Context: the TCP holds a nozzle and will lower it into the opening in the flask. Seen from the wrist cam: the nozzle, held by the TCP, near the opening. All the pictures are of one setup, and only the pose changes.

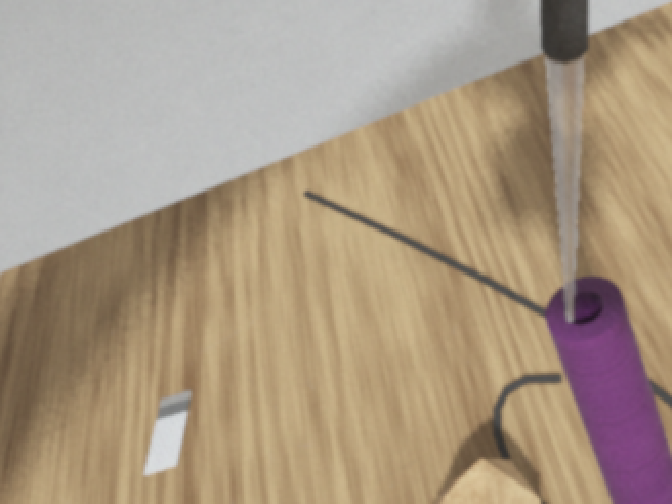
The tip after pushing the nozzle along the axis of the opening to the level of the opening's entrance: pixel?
(573, 331)

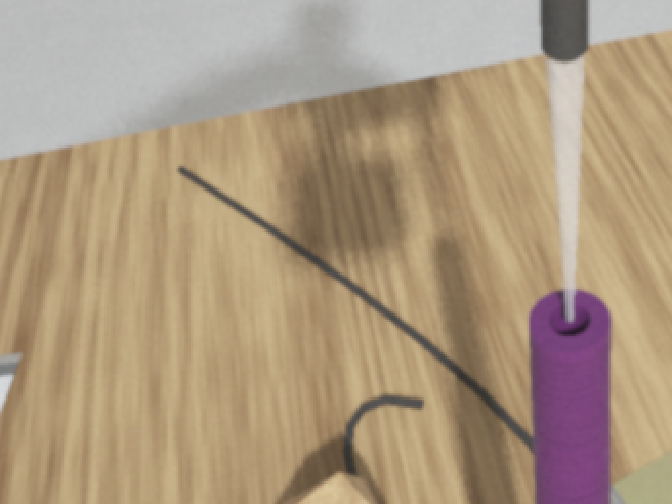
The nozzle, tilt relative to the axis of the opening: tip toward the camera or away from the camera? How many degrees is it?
0°
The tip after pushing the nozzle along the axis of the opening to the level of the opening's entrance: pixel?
(569, 319)

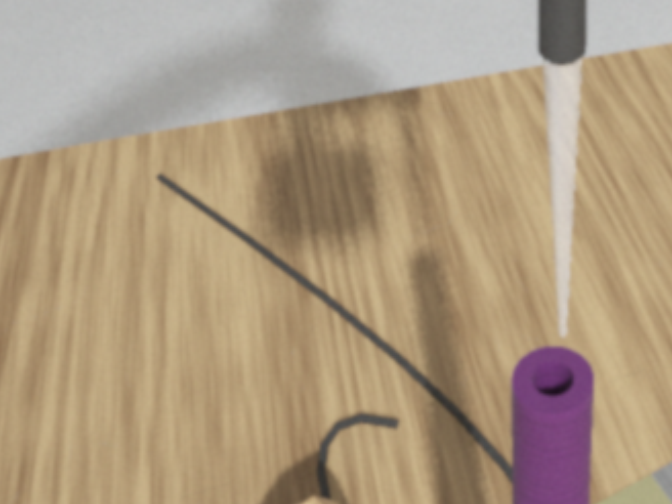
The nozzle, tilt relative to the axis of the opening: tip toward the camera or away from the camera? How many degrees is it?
toward, 3°
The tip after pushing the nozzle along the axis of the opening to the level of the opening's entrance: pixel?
(561, 375)

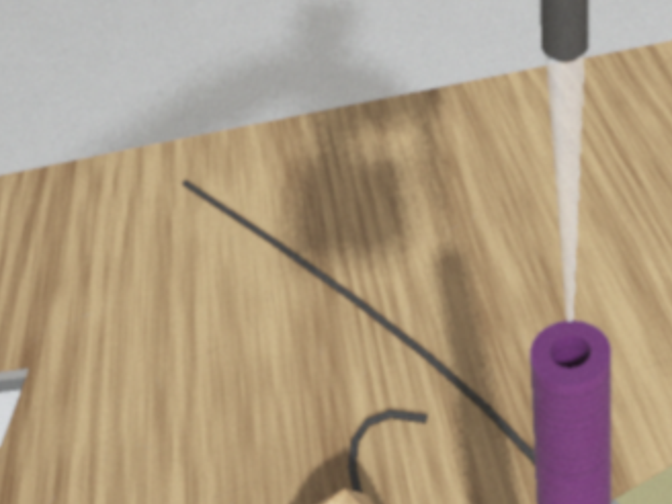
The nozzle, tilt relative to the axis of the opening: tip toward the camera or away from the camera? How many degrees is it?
0°
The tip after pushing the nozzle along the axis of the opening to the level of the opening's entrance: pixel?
(570, 351)

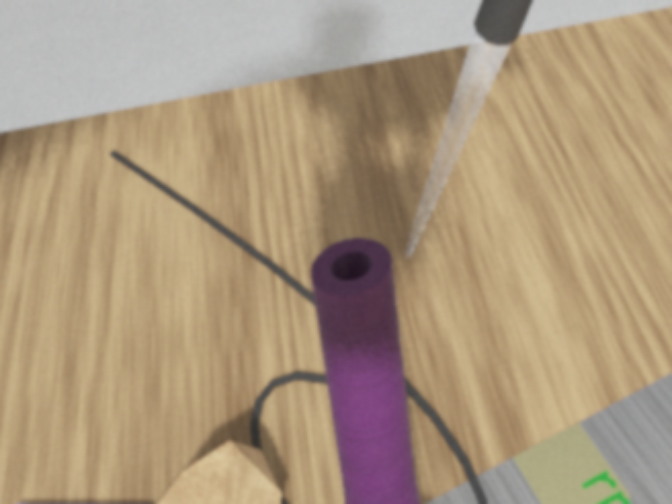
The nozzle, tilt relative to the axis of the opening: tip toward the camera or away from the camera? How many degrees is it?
away, 13°
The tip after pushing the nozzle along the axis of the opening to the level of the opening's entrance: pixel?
(408, 264)

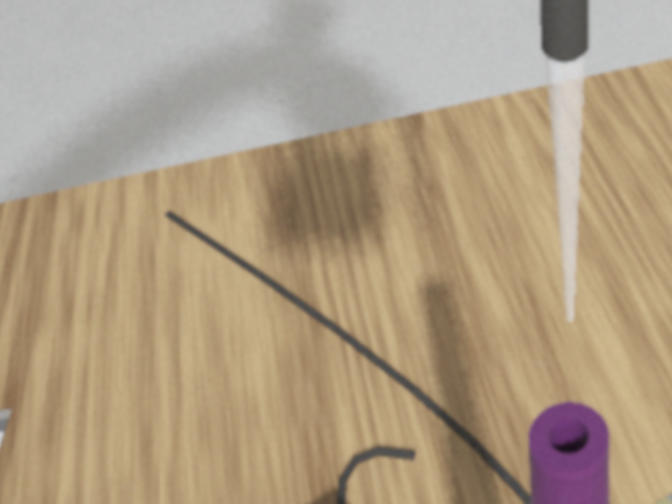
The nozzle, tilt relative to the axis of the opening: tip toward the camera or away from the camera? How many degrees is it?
0°
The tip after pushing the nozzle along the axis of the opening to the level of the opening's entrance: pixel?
(571, 408)
